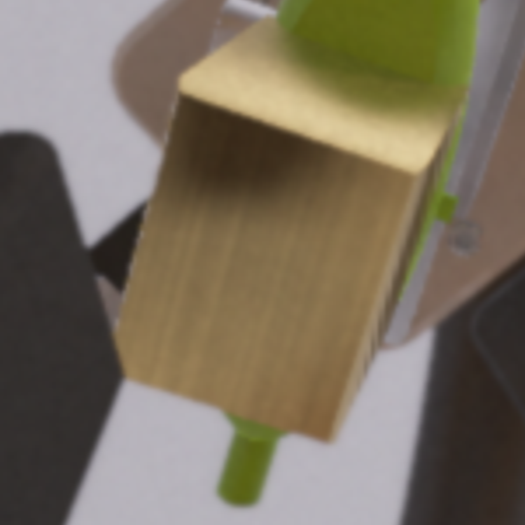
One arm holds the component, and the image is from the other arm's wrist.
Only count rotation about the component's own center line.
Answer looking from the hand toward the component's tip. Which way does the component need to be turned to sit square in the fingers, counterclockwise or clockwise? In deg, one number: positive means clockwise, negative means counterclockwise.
-30.1
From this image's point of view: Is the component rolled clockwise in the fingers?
no
